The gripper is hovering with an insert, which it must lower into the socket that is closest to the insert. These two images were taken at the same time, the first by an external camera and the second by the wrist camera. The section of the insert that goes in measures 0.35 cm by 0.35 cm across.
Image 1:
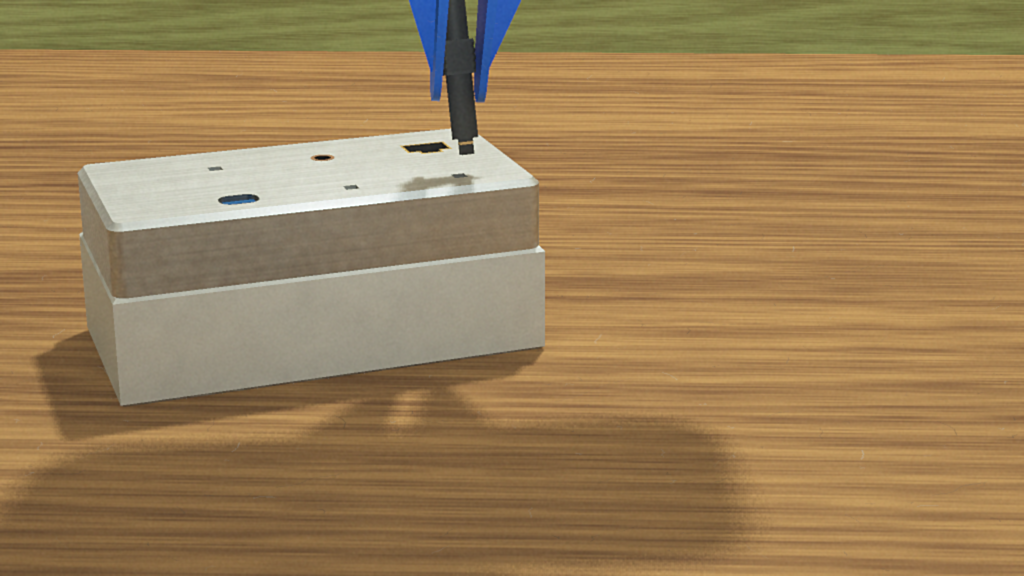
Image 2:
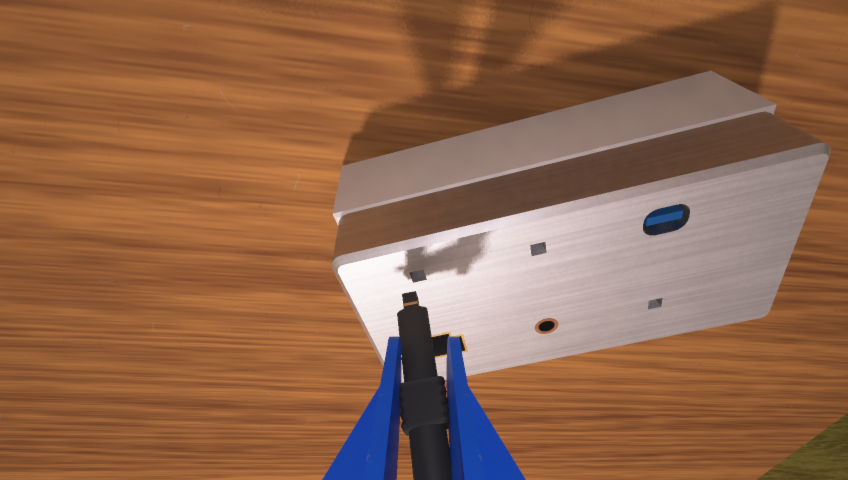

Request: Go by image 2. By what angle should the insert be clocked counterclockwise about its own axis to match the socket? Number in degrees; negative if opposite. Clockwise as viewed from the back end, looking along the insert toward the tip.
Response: 4

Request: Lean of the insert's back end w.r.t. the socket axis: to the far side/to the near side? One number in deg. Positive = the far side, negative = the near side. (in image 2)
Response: 14

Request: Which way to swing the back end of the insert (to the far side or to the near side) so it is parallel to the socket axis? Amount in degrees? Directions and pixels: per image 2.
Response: Near side, 14°

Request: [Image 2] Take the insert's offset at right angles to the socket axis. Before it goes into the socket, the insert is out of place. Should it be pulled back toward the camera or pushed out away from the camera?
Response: Pulled back

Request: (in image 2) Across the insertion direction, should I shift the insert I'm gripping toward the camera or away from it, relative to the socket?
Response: I should shift it toward the camera.

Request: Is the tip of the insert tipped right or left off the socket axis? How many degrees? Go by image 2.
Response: Left, 4°

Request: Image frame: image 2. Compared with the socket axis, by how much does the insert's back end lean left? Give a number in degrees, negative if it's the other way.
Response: -4
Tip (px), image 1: (466, 154)
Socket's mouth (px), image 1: (459, 175)
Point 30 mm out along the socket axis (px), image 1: (458, 69)
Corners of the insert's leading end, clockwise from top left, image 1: (459, 155), (471, 153), (474, 153), (462, 155)
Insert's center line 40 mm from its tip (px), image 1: (451, 8)
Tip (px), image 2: (410, 295)
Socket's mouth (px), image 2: (418, 276)
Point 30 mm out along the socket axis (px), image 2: (425, 378)
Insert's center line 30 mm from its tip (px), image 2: (426, 422)
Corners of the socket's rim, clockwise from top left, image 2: (409, 272), (423, 269), (427, 279), (412, 282)
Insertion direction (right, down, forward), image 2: [-0.06, -0.62, 0.79]
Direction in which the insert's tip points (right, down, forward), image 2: [-0.13, -0.78, 0.61]
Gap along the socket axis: 5.7 mm
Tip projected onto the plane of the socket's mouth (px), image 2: (409, 279)
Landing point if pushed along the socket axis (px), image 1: (467, 174)
